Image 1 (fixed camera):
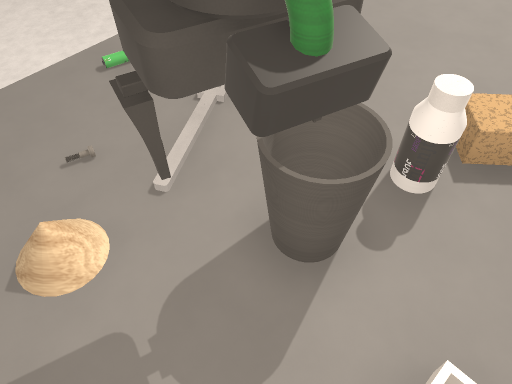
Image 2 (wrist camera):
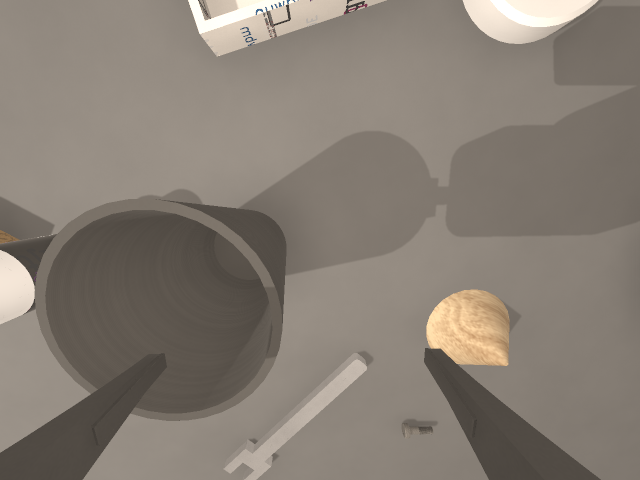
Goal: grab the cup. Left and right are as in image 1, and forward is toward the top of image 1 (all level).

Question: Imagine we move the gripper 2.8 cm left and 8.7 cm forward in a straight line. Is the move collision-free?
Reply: No.
